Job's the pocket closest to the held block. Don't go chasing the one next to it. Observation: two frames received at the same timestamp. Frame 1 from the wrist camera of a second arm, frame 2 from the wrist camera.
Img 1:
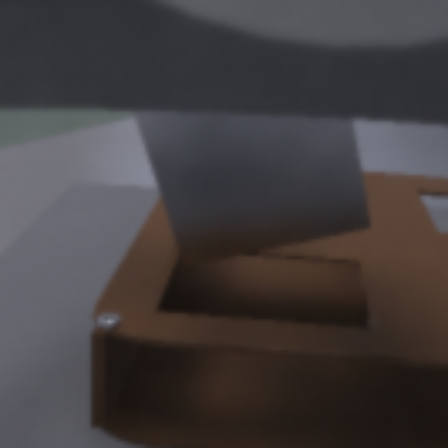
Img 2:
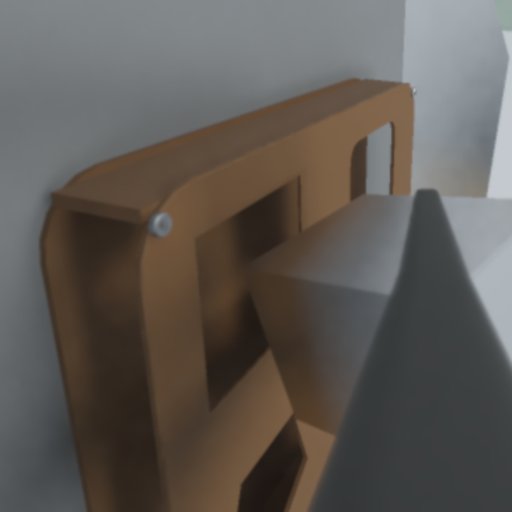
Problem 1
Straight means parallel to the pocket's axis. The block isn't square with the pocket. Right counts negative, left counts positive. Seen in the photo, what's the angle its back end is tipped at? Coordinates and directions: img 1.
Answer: 14°
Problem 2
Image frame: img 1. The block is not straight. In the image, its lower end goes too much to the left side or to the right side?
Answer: right
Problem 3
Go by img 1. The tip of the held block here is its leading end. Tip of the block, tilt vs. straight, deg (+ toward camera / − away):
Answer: -20°
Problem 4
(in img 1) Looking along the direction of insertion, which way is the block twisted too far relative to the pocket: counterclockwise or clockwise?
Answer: counterclockwise
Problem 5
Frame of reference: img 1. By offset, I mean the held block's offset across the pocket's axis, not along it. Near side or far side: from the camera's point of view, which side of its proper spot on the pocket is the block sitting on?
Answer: Near side
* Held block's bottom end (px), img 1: [269, 198]
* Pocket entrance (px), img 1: [267, 280]
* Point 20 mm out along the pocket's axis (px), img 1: [272, 198]
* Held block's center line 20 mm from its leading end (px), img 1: [250, 123]
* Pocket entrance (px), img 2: [261, 283]
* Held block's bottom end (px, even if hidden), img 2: [329, 299]
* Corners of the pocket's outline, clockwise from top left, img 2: [197, 239], [302, 175], [305, 314], [212, 414]
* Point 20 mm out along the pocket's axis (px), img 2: [330, 299]
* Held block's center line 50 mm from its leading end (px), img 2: [502, 334]
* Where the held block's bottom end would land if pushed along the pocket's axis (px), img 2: [259, 283]
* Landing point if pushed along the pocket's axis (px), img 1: [264, 282]
